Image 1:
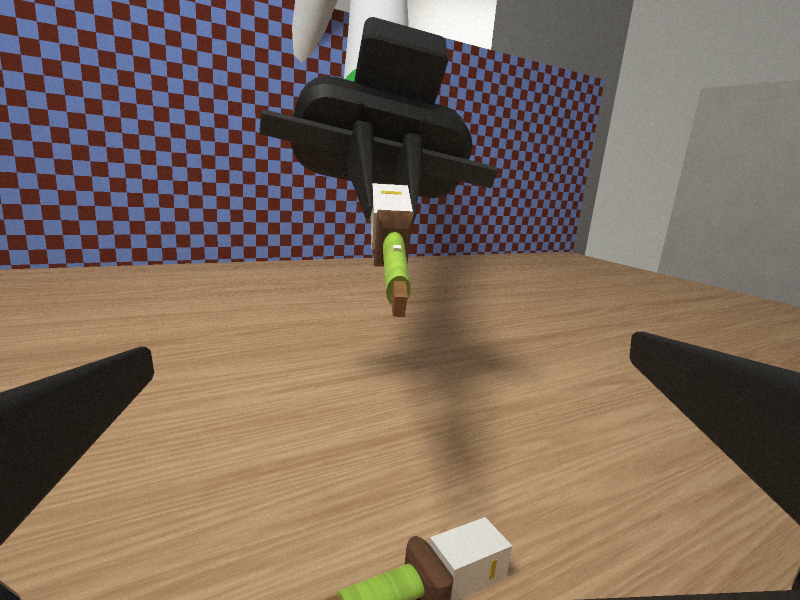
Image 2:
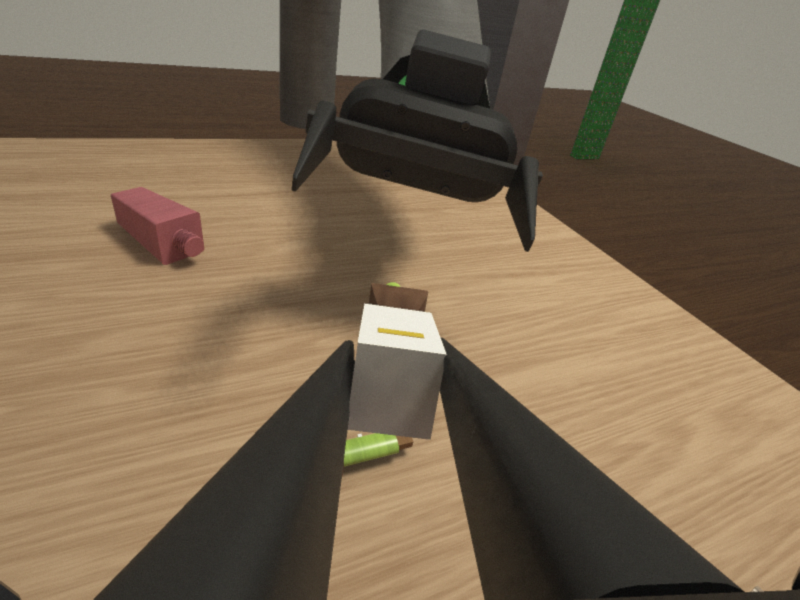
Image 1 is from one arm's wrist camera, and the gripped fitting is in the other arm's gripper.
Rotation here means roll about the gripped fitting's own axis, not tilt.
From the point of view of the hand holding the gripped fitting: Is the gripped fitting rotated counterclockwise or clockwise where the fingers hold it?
clockwise
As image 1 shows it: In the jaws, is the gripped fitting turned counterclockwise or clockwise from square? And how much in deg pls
counterclockwise, 10 degrees
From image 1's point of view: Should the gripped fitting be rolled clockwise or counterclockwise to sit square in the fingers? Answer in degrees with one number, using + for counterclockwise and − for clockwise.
-10
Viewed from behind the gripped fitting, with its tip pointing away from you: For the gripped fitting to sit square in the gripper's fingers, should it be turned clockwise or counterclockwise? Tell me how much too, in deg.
counterclockwise, 10 degrees
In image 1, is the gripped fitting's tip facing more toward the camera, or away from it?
toward
